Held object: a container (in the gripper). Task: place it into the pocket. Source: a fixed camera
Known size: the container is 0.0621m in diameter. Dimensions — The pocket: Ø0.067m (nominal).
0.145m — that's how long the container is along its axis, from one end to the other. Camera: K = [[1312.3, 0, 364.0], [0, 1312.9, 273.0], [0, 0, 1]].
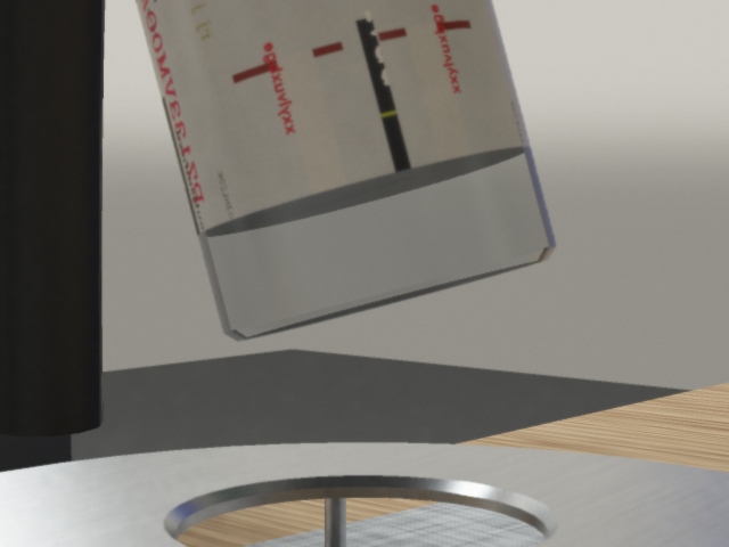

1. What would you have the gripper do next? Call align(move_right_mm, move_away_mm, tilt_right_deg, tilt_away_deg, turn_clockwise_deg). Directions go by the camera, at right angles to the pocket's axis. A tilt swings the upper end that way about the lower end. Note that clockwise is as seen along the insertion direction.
align(-5.7, -2.9, 15, -3, 0)

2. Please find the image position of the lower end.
x=392, y=299

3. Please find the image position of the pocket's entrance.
x=361, y=516

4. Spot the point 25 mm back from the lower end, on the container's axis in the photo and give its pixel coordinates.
x=357, y=166

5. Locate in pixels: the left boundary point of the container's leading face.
x=238, y=340

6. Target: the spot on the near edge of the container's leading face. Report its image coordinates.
x=392, y=303

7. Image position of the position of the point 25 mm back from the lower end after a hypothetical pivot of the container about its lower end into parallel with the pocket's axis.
x=392, y=161

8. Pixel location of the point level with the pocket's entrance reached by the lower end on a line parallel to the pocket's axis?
x=392, y=512
